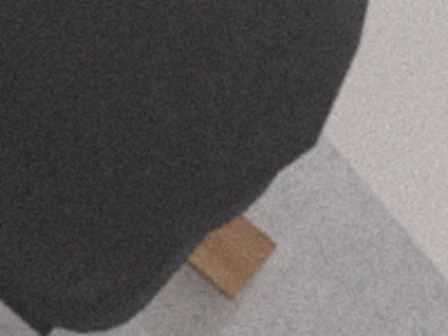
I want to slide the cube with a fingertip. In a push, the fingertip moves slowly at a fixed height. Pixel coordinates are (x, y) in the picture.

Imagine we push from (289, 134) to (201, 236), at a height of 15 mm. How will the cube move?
It slides, and turns counterclockwise by about 55° (seen from above).
